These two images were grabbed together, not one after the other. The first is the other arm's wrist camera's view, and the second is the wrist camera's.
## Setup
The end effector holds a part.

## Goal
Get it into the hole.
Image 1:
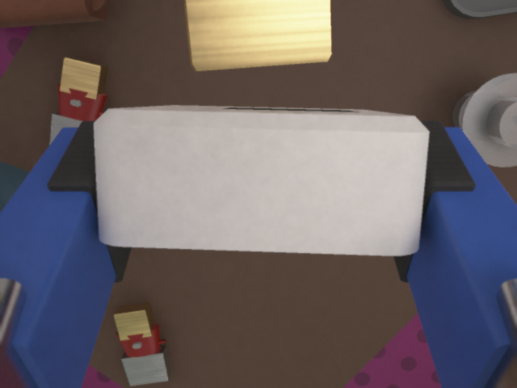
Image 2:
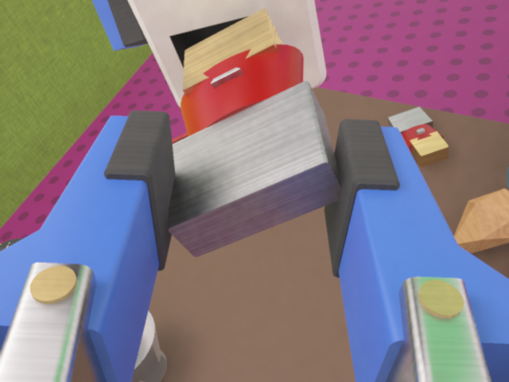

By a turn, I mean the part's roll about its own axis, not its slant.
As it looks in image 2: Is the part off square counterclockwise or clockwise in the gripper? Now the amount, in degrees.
29° counterclockwise
